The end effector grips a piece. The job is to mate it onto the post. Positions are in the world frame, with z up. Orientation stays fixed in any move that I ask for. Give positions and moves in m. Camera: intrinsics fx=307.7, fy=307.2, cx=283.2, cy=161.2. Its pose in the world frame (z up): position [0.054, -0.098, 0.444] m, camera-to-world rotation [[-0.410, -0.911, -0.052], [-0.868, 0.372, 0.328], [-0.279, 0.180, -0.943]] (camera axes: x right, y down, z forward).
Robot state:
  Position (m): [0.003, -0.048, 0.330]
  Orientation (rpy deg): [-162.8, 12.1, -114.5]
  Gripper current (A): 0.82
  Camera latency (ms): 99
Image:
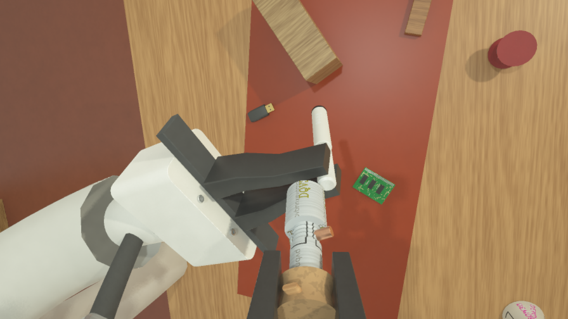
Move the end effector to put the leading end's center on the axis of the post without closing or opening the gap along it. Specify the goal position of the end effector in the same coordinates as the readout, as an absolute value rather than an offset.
[0.000, -0.059, 0.328]
